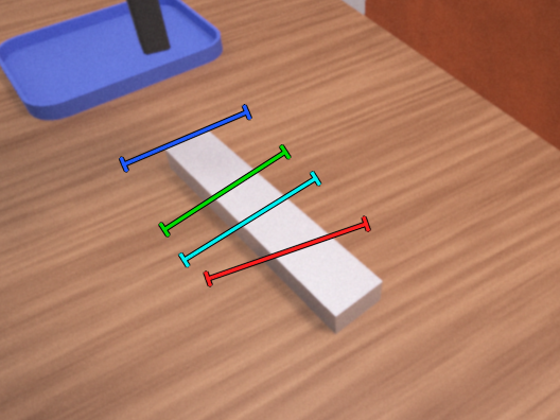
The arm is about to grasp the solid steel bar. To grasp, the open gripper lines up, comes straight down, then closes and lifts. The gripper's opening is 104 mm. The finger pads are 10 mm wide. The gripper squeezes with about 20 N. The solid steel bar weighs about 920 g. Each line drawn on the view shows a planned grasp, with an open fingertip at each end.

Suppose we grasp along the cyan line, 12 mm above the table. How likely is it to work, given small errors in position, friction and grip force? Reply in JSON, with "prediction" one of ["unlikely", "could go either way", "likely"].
{"prediction": "likely"}
